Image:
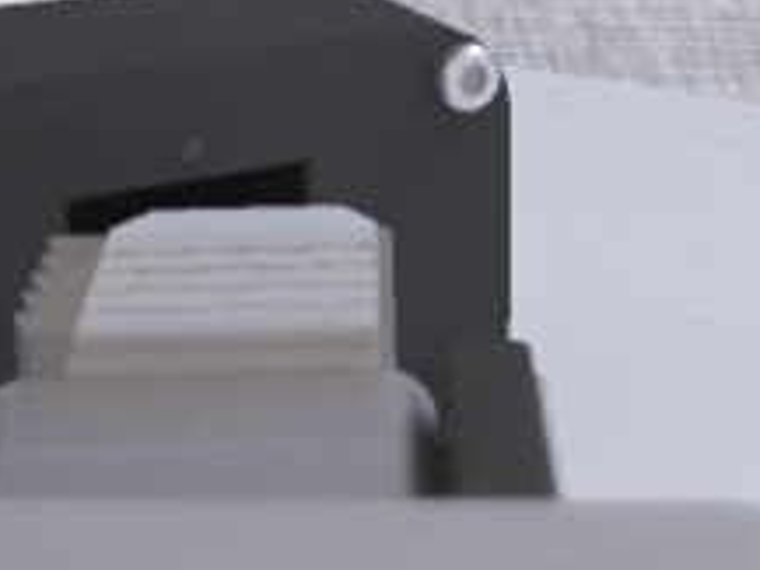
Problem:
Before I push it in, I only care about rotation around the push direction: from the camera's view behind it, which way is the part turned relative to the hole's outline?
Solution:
Counterclockwise

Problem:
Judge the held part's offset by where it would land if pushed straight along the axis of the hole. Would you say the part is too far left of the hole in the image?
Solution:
No

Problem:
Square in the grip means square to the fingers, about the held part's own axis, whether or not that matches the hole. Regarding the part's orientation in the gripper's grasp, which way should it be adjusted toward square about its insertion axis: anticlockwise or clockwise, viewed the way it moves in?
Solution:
Clockwise

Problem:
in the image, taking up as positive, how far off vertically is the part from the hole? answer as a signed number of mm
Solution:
+2.0 mm

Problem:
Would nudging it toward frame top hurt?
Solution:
Yes

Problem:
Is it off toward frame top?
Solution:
Yes

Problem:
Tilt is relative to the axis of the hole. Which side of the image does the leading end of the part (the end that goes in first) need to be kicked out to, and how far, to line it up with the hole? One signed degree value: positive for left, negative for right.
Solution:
27°
